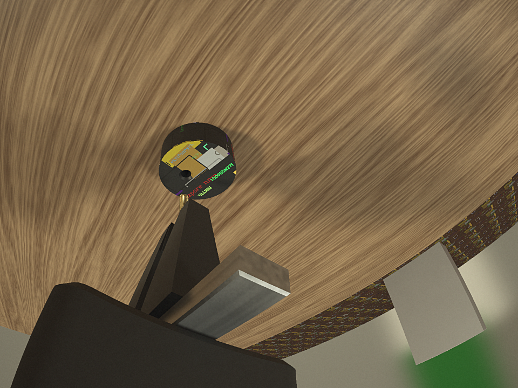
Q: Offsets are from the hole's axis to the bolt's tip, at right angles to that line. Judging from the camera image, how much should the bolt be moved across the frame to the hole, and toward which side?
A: 0.9 mm toward the right
